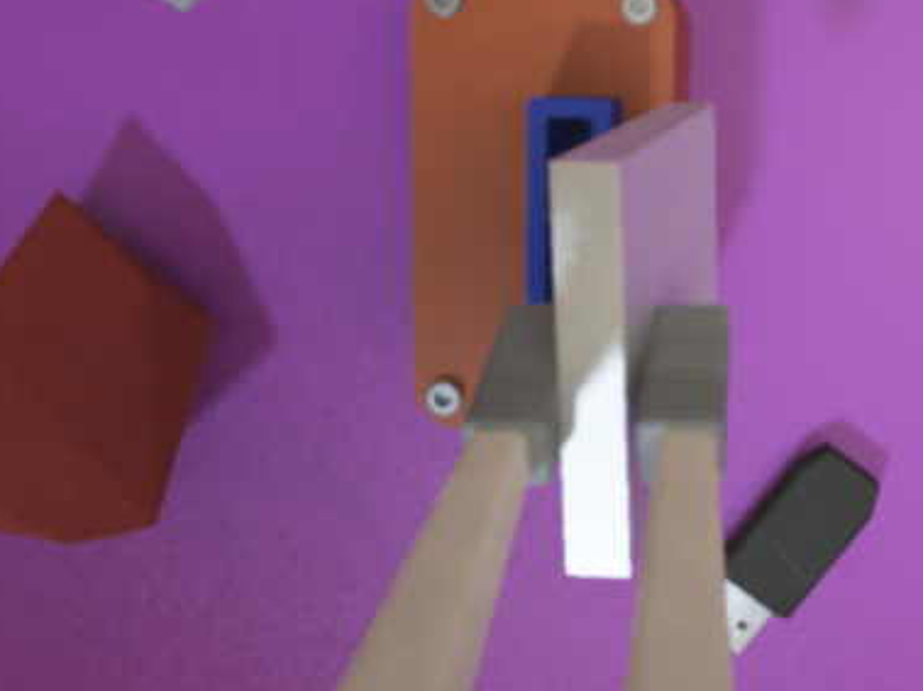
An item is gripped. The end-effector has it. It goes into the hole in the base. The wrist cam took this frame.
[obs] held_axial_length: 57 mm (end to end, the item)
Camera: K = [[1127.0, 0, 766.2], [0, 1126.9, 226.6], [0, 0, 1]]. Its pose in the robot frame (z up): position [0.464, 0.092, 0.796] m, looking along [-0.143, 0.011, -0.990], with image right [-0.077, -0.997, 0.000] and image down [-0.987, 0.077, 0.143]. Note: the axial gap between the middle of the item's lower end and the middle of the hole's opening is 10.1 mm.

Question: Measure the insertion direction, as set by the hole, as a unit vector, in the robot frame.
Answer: [0.00, 0.00, -1.00]
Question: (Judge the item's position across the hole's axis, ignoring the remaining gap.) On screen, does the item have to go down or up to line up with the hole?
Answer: Down
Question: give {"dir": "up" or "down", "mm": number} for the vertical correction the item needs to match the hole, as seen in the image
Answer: {"dir": "down", "mm": 2.8}
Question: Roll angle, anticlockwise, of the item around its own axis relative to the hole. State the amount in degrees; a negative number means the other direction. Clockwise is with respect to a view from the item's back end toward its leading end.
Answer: +2
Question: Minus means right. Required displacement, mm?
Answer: 19.6 mm
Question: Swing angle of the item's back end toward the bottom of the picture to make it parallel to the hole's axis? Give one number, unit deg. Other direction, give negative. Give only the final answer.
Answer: -3
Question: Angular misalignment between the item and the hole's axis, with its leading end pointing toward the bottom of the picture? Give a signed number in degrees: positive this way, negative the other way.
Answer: -3
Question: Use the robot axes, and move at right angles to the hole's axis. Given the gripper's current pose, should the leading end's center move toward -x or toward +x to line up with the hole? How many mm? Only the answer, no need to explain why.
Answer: 1.3 mm -x
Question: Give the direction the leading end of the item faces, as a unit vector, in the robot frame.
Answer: [0.05, -0.11, -0.99]
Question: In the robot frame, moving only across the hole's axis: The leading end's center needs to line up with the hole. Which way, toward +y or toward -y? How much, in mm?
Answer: 19.7 mm +y
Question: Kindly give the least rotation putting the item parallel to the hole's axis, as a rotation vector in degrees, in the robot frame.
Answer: [6, 3, 0]
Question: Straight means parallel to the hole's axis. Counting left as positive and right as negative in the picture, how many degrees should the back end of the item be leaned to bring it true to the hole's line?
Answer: -6°
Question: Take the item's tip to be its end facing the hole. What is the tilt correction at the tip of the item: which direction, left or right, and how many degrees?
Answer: Left, 6°
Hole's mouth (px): [567, 251]
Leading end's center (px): [694, 243]
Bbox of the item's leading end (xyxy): [669, 102, 718, 378]
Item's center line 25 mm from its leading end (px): [659, 288]
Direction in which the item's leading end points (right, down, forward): [0.10, -0.20, 0.97]
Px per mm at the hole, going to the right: 6.7
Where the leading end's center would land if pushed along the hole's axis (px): [698, 232]
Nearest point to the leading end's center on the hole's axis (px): [554, 263]
